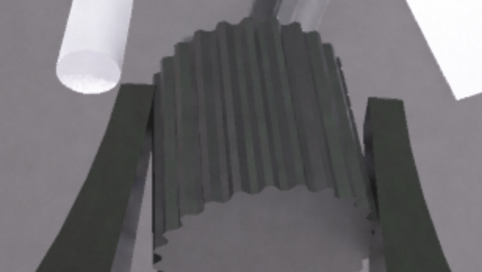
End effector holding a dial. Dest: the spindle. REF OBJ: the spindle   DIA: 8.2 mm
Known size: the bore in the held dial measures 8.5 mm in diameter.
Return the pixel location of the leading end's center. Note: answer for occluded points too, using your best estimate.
(248, 84)
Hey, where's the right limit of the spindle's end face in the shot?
(120, 74)
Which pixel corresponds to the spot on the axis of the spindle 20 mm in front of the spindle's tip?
(59, 209)
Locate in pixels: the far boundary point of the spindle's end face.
(88, 93)
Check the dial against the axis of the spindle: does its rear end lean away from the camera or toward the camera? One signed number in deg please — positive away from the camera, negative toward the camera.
0
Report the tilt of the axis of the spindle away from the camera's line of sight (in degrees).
49
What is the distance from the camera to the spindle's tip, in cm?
11.3 cm
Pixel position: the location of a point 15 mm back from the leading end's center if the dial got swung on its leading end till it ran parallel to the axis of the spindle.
(247, 183)
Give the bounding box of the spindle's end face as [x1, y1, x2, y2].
[56, 50, 120, 93]
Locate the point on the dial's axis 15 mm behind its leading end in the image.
(260, 183)
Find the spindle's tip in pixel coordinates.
(88, 72)
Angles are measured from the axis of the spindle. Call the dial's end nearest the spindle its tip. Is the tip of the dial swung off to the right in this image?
No.
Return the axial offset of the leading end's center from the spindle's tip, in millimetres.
1.4
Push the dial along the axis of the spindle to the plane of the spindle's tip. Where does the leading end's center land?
(248, 76)
